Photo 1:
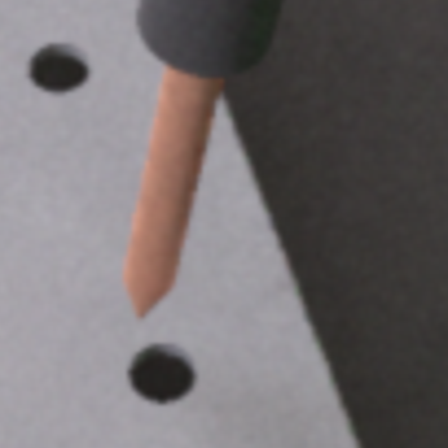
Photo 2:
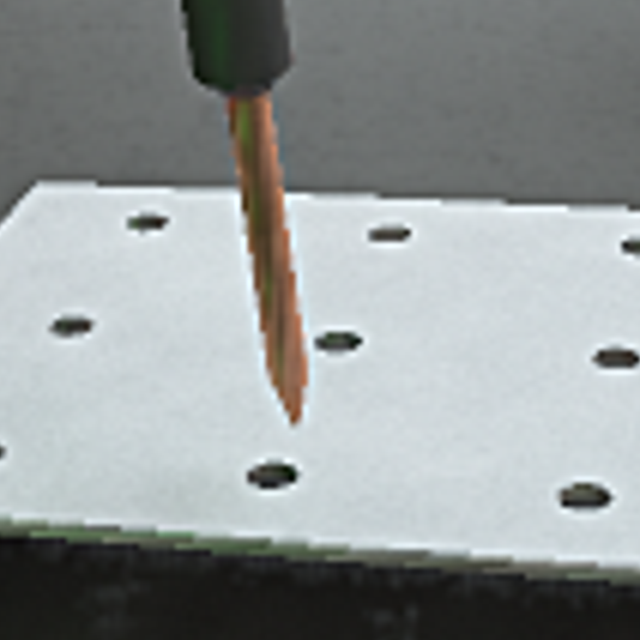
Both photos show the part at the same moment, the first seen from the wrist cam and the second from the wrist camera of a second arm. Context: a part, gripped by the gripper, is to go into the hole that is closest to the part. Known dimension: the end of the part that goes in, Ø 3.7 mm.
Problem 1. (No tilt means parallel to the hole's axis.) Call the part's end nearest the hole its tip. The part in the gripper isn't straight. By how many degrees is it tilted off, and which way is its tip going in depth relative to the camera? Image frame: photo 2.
6°, tip away from the camera

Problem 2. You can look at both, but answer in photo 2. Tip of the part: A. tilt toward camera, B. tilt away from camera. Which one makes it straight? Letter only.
A

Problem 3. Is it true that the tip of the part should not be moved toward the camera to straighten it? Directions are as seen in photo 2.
No

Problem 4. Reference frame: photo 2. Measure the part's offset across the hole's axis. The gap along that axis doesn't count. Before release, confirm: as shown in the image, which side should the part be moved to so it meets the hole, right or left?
Left

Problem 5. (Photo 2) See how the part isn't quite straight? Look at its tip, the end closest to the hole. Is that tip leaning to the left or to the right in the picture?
Right

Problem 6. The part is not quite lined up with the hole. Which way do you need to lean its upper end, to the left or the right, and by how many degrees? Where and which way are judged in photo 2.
To the right, 5°
